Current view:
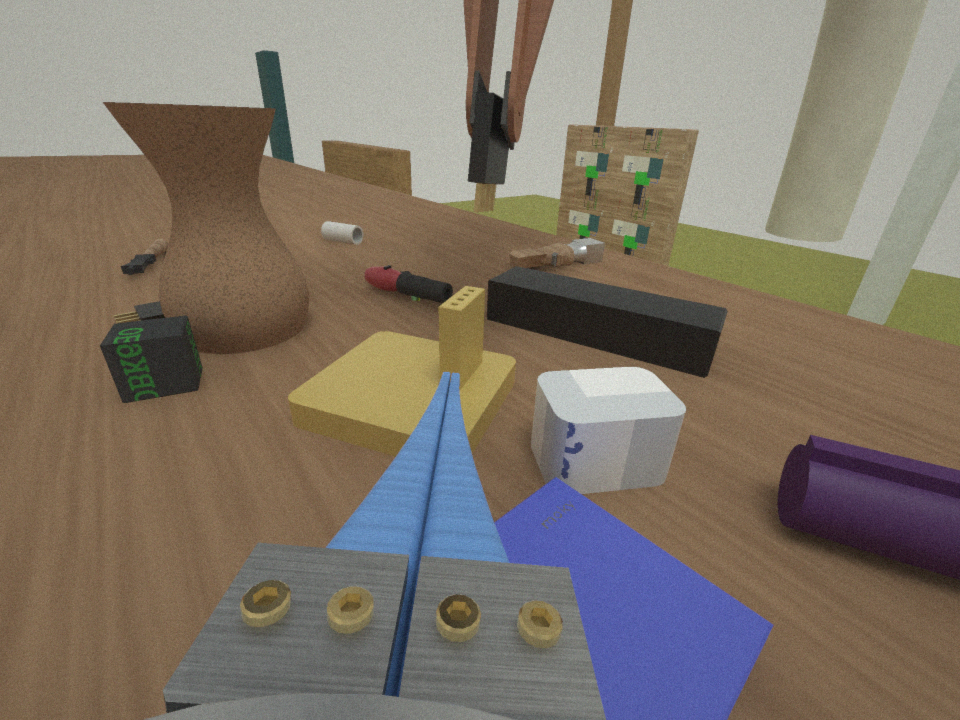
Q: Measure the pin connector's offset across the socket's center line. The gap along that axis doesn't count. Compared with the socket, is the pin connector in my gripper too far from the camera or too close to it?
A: It's too far from the camera.
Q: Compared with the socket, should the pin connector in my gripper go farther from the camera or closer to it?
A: It should go closer to the camera.
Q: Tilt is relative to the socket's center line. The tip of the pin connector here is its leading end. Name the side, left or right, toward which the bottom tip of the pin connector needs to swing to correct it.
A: right
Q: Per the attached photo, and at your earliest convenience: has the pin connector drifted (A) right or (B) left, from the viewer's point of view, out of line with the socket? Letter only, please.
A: A
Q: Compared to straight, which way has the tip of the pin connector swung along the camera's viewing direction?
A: Toward the camera
